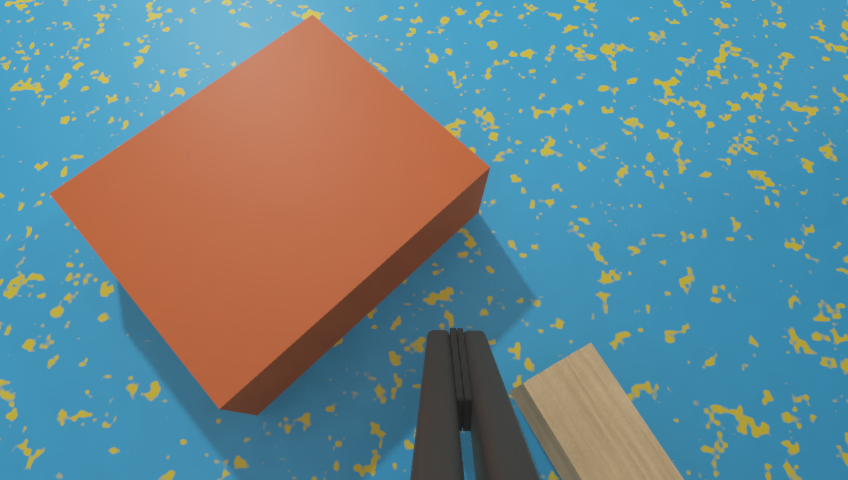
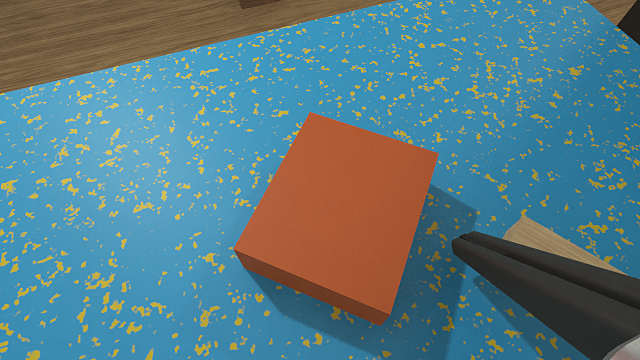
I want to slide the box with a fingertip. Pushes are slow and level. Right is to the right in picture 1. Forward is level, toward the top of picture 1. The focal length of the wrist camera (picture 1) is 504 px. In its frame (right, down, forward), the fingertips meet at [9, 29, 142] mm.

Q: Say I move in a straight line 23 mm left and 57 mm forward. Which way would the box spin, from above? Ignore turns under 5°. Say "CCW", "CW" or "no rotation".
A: CCW

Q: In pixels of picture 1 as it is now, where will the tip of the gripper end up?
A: [380, 166]

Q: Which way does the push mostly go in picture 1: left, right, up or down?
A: up
